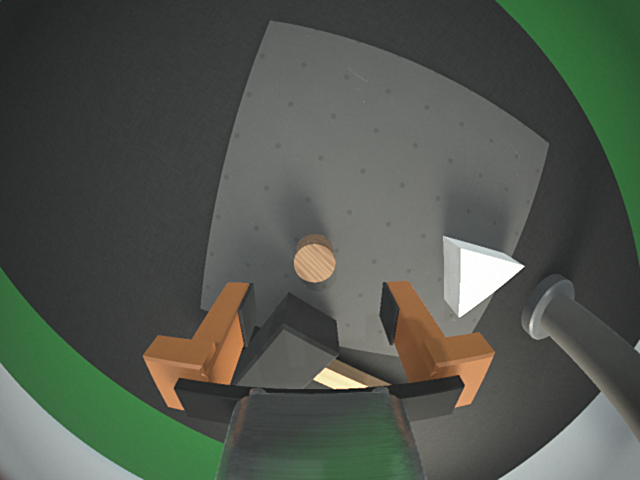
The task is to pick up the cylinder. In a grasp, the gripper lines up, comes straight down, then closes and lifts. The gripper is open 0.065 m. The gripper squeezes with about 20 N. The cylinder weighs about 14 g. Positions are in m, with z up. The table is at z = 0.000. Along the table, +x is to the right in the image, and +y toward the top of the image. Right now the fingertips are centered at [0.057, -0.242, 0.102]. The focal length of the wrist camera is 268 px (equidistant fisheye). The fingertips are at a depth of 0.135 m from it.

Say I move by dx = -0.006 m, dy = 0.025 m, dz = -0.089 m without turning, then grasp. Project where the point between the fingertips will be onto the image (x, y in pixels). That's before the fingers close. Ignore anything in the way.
[309, 214]

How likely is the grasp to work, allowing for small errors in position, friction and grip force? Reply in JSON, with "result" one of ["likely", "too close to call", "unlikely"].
{"result": "unlikely"}

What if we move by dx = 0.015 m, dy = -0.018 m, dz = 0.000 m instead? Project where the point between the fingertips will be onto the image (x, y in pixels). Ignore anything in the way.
[346, 328]

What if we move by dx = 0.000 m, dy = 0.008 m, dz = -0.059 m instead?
[317, 246]

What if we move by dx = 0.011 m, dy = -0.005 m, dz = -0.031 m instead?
[335, 282]

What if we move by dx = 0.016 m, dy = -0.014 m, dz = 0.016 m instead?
[351, 341]

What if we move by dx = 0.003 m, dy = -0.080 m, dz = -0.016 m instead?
[322, 382]

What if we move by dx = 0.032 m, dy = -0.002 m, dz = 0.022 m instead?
[388, 327]

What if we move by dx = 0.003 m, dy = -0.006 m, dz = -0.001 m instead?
[324, 309]

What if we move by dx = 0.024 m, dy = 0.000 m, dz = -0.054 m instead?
[351, 260]
